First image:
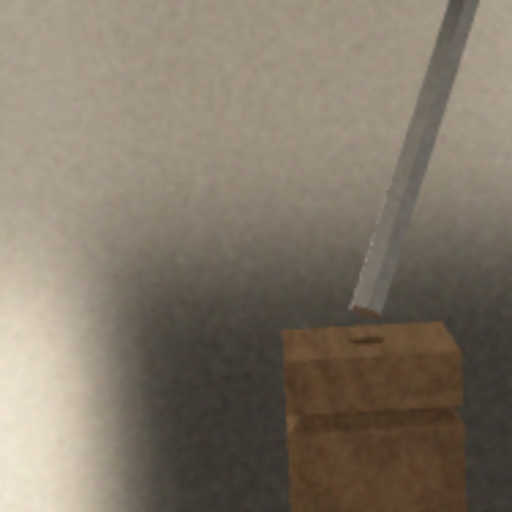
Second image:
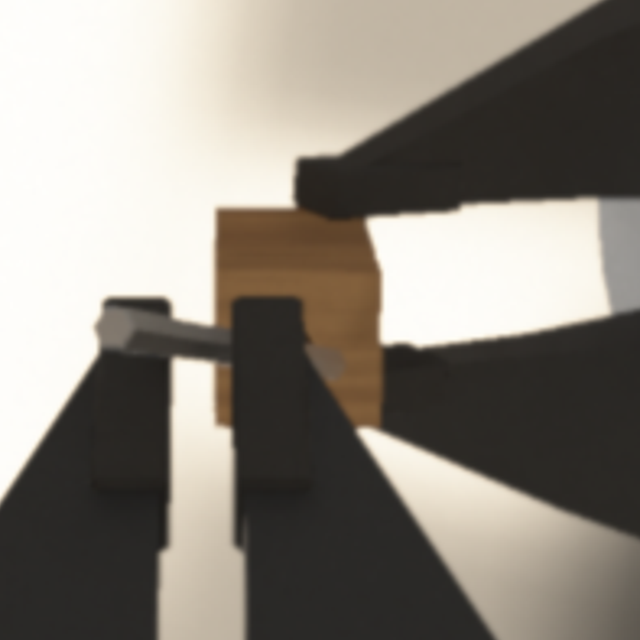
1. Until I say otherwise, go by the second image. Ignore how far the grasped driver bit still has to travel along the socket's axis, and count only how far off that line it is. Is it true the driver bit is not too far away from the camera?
No
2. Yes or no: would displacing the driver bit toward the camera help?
Yes
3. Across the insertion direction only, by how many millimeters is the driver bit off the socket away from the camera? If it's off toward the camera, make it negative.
+0.8 mm
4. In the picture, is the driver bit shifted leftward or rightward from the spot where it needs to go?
It's shifted rightward.
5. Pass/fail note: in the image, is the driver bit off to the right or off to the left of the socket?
Off to the right
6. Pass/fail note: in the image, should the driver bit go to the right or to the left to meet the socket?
To the left
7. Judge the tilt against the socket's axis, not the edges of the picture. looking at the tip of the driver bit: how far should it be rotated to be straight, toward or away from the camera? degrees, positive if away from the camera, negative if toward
-25°
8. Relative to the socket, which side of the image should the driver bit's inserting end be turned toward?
Left
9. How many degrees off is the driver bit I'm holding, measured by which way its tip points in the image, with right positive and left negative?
14°
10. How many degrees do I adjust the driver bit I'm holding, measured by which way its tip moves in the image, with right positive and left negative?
-14°
